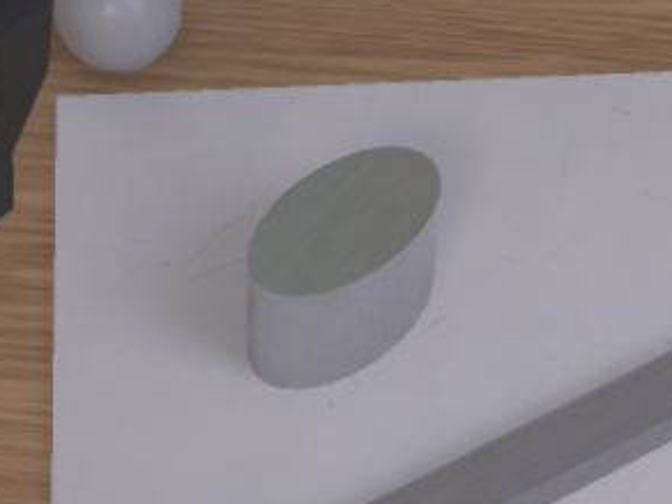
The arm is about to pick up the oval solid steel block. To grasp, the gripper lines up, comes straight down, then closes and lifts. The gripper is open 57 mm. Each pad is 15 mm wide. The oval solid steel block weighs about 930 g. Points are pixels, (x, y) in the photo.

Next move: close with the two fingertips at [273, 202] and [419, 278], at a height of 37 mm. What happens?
It's held firmly, and lifts cleanly.
